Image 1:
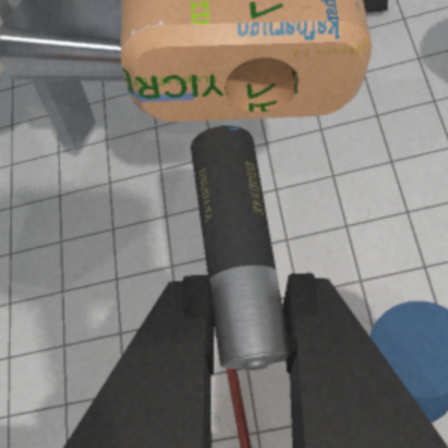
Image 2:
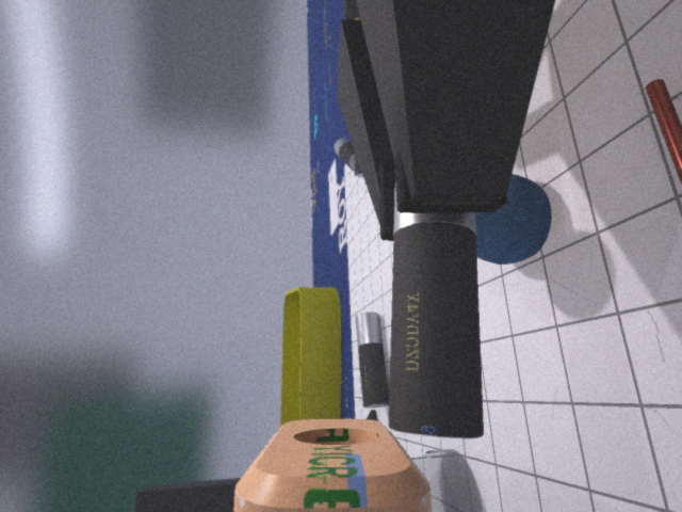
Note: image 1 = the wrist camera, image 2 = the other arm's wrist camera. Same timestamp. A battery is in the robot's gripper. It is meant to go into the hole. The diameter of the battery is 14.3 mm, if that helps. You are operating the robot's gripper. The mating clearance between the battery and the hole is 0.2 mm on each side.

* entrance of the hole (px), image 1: [261, 86]
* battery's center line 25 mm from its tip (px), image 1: [237, 246]
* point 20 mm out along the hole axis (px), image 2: [336, 318]
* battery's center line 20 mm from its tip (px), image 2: [434, 304]
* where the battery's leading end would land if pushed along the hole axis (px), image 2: [435, 445]
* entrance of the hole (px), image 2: [336, 435]
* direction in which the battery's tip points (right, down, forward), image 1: [-0.15, -0.95, 0.27]
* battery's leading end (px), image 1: [222, 143]
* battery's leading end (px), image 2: [434, 433]
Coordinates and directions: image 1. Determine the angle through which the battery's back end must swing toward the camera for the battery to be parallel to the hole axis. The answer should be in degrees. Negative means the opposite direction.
4.6
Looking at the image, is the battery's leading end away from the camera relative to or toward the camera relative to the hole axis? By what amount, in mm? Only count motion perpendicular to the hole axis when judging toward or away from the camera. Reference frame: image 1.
14.4 mm away
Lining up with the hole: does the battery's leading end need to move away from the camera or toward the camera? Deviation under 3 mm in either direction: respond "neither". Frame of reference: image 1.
toward
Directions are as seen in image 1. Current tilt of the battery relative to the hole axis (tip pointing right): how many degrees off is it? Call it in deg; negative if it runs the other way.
-4.0
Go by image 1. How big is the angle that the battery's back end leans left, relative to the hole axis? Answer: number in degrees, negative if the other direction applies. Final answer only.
-4.0
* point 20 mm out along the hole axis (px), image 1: [270, 171]
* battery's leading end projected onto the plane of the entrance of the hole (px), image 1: [221, 137]
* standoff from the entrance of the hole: 1.7 mm
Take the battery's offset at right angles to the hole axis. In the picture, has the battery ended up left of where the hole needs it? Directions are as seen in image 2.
No
